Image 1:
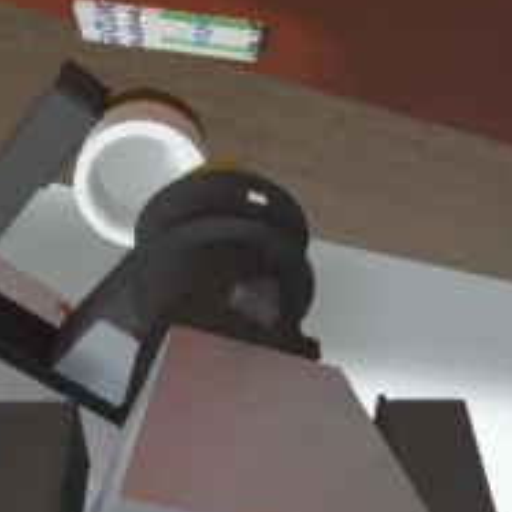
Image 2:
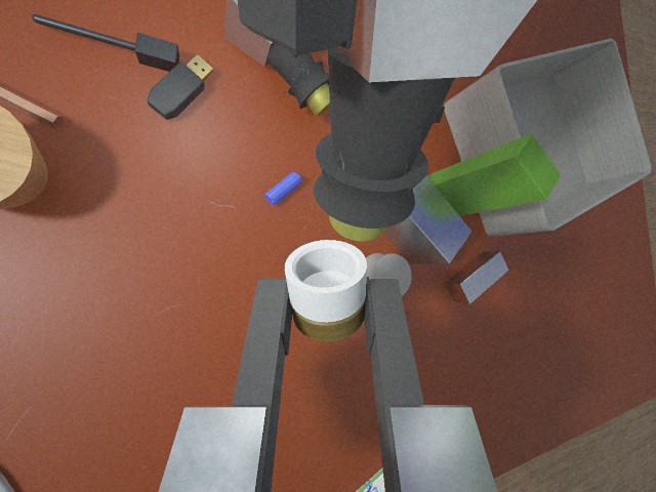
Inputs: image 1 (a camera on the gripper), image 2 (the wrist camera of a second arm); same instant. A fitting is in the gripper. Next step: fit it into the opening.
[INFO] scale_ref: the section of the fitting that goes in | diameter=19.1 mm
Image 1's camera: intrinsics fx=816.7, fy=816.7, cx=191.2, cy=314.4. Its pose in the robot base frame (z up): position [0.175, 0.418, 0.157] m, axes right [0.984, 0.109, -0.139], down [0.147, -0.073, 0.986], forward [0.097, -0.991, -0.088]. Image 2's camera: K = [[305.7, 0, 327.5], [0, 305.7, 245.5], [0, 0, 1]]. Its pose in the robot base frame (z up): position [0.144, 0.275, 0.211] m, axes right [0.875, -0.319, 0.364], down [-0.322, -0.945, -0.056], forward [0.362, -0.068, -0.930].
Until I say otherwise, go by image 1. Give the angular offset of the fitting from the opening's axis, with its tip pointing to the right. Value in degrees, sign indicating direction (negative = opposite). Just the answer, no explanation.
1.5

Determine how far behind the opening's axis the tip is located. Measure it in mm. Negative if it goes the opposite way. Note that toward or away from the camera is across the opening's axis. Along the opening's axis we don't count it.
-1.0

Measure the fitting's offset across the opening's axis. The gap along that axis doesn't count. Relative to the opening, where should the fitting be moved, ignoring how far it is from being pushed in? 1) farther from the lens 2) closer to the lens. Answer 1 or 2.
1

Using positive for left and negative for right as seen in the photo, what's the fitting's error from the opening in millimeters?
-14.9 mm

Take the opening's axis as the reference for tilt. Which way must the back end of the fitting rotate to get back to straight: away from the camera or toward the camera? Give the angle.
Toward the camera, 13.7°

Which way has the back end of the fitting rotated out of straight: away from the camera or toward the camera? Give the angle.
Away from the camera, 13.7°
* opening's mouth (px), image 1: x=141, y=187
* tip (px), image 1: x=221, y=202
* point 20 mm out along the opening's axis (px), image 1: x=136, y=231
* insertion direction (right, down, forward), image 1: [-0.01, -0.51, 0.86]
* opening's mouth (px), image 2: x=325, y=263
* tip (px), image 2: x=358, y=220
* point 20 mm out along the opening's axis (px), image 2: x=321, y=208
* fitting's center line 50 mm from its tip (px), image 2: x=396, y=41
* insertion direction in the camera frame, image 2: [0.05, 0.80, 0.60]
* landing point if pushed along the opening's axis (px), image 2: x=358, y=243
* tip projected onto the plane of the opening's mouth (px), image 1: x=219, y=183

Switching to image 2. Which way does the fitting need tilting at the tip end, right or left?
Right

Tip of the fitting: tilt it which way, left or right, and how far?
7.5° to the right
